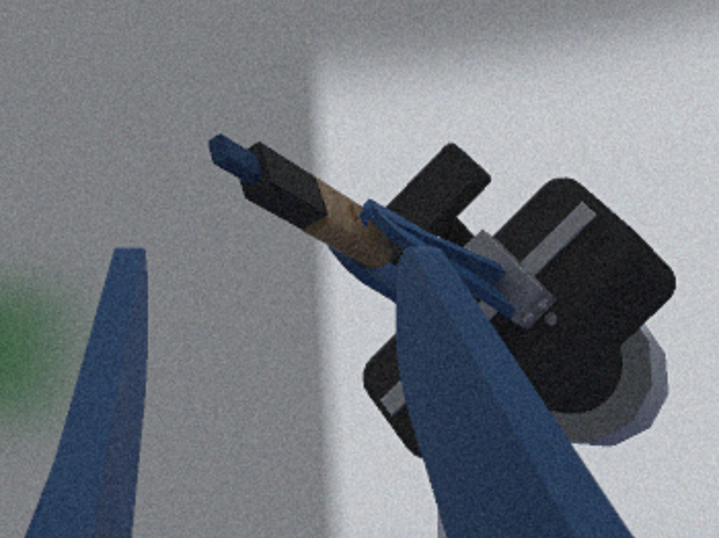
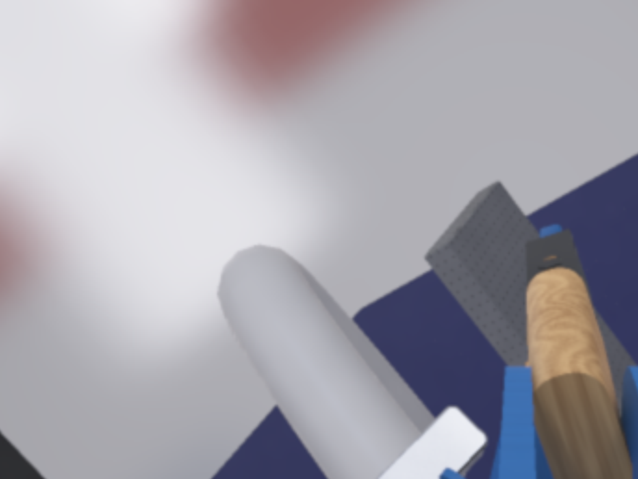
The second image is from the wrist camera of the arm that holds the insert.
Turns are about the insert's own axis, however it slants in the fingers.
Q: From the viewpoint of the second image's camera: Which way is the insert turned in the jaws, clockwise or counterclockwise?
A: Counterclockwise
